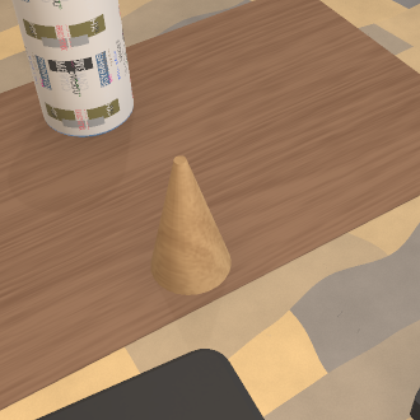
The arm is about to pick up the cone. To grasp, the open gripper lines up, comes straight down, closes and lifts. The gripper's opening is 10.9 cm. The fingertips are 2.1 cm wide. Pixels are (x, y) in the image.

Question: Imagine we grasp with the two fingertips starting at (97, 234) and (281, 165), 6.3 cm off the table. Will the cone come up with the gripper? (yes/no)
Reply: yes
